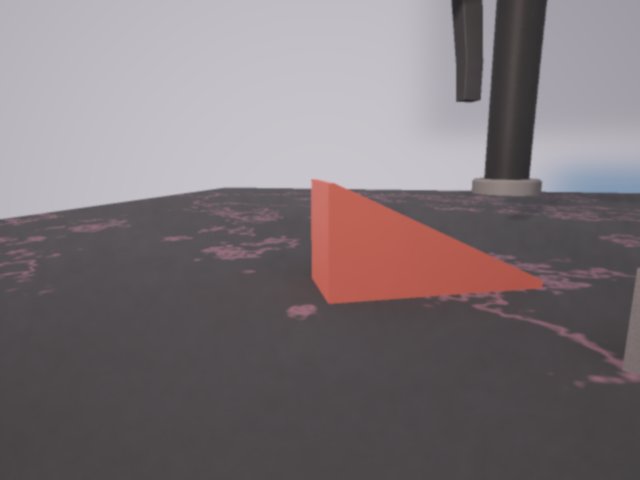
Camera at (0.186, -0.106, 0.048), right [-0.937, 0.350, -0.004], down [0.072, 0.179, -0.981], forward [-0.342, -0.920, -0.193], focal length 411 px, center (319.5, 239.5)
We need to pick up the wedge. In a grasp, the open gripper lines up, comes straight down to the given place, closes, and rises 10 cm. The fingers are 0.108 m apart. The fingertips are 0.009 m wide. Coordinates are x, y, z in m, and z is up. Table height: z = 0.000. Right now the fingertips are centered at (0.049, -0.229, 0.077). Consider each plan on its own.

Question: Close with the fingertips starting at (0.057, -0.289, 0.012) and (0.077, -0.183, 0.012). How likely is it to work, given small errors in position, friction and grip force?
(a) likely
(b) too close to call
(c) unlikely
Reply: c

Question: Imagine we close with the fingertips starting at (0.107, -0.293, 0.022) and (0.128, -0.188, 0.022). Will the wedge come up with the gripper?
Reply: Yes.

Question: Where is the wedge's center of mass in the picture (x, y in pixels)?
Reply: (394, 249)

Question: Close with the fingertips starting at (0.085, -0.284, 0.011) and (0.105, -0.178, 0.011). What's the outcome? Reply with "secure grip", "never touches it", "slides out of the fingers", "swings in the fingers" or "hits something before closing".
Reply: secure grip
